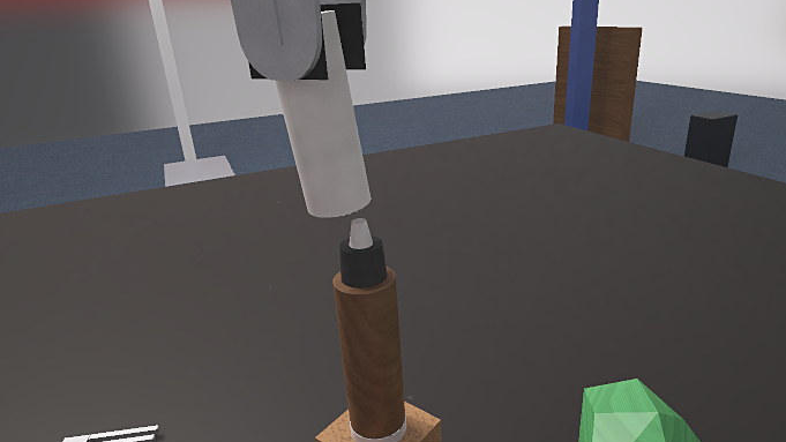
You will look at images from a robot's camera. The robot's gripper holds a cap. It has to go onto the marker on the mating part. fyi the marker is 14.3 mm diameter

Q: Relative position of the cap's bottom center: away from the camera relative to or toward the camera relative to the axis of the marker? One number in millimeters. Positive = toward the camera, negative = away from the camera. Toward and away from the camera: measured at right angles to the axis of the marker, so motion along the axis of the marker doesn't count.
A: -0.9
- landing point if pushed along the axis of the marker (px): (341, 221)
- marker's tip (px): (358, 221)
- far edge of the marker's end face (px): (358, 218)
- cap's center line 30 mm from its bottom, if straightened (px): (328, 100)
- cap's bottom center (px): (339, 204)
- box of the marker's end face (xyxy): [351, 218, 366, 223]
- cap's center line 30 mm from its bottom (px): (316, 101)
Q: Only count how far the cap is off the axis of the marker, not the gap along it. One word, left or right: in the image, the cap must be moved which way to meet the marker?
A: right
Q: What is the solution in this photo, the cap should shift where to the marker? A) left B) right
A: B
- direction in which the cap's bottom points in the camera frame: [0.13, 0.90, 0.42]
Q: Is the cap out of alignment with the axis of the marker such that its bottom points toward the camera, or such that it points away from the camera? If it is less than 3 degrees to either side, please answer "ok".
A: ok
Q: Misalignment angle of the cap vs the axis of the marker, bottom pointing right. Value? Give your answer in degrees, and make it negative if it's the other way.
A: 6
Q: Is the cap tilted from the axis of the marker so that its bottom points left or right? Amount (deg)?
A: right, 6 degrees
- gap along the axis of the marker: 5.3 mm
